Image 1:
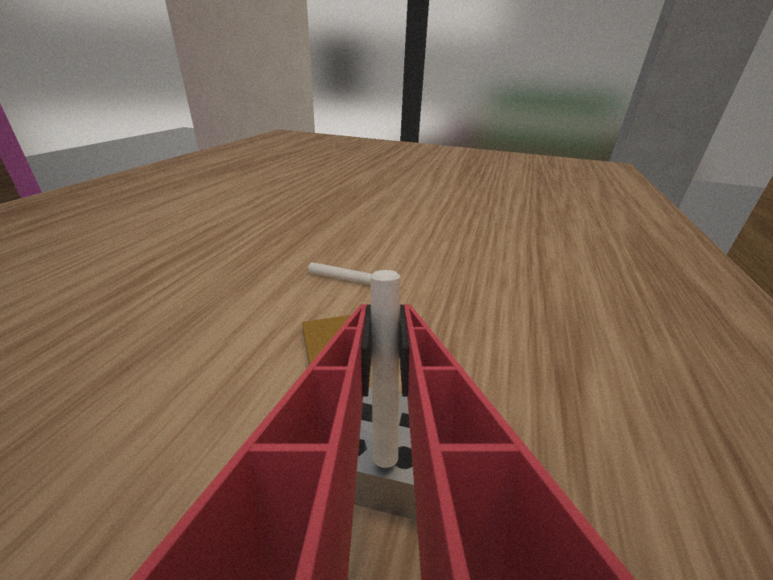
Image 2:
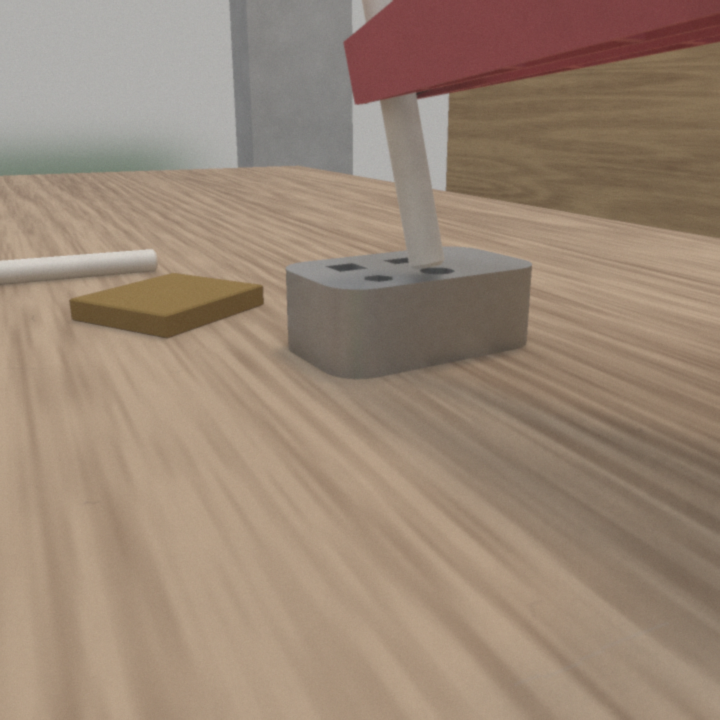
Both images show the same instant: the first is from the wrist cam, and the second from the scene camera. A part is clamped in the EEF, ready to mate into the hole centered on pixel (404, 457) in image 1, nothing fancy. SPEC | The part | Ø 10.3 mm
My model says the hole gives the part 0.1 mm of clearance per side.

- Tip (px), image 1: x=385, y=460
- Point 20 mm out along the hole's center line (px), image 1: x=407, y=426
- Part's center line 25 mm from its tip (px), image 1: x=385, y=408
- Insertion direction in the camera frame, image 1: [-0.04, 0.85, 0.53]
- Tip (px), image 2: x=427, y=266
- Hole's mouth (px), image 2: x=436, y=270
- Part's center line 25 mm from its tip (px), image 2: x=412, y=180
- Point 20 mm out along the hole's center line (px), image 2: x=439, y=203
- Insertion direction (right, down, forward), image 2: [0.00, 0.95, 0.32]
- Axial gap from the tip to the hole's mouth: 2.8 mm
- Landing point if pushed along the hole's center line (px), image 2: x=427, y=276
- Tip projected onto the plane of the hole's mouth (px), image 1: x=385, y=464
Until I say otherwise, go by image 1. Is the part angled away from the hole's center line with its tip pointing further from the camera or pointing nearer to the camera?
Nearer
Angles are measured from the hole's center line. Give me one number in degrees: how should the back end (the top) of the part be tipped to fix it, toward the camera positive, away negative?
+13.4°
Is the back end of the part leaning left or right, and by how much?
Left, 3.2°
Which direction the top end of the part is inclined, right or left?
It is inclined to the left.
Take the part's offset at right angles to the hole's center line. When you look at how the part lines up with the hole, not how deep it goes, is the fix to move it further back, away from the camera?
Yes
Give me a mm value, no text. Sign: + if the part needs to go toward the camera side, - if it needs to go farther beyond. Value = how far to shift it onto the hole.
-4.0
